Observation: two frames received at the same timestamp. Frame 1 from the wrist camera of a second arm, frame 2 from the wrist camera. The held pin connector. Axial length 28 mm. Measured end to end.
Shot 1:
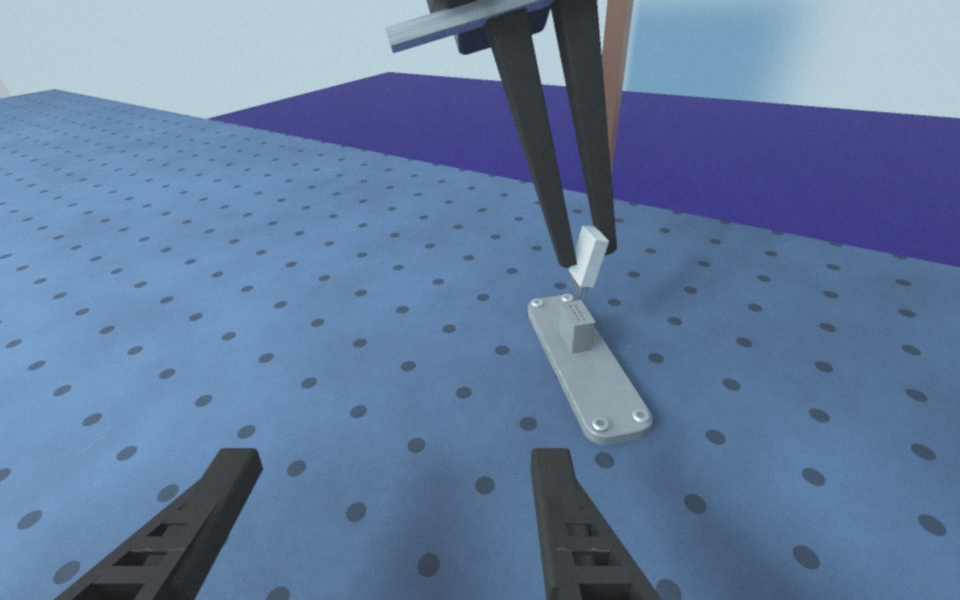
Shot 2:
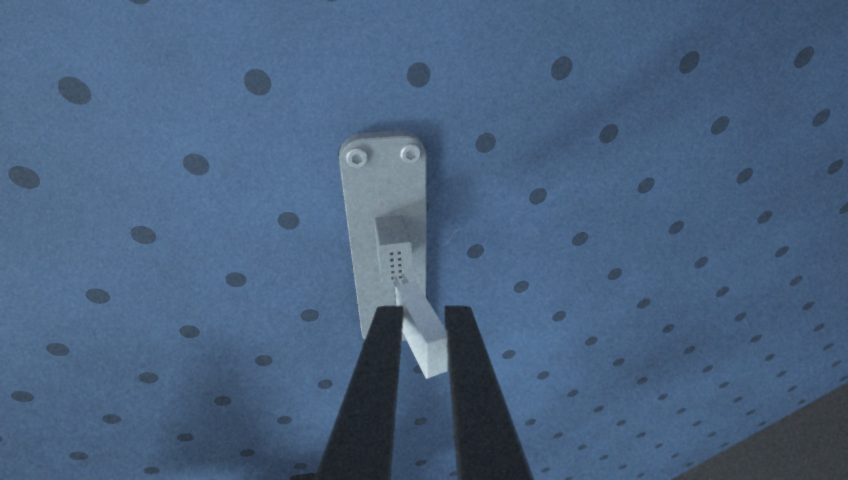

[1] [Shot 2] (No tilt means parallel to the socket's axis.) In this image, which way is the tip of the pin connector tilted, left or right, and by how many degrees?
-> Left, 11.6 degrees
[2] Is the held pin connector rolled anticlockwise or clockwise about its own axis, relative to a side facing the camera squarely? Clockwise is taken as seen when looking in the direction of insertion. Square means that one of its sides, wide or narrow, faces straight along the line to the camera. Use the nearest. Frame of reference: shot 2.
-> clockwise
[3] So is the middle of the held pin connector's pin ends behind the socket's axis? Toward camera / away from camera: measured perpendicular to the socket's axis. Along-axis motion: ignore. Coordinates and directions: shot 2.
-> no
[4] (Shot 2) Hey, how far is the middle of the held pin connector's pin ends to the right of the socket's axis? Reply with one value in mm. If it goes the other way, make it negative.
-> -1
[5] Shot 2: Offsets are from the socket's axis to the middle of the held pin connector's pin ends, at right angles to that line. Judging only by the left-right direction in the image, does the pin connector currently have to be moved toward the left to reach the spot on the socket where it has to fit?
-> No
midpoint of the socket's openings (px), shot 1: [577, 312]
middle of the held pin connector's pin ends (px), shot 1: [577, 290]
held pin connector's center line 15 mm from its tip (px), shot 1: [586, 261]
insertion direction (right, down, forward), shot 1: [0.04, 0.81, 0.58]
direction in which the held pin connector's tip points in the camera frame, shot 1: [-0.15, 0.83, 0.54]
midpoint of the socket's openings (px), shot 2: [396, 265]
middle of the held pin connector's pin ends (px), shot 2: [398, 288]
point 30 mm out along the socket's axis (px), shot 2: [411, 334]
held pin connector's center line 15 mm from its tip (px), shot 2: [417, 321]
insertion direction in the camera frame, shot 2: [-0.19, -0.57, 0.80]
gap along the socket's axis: 12 mm
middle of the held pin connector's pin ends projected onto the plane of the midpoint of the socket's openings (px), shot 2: [393, 264]
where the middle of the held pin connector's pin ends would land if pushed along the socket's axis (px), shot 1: [575, 311]
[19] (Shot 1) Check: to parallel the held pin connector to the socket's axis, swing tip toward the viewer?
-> no
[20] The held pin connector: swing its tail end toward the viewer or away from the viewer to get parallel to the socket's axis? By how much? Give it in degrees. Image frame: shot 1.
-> 5.3° toward
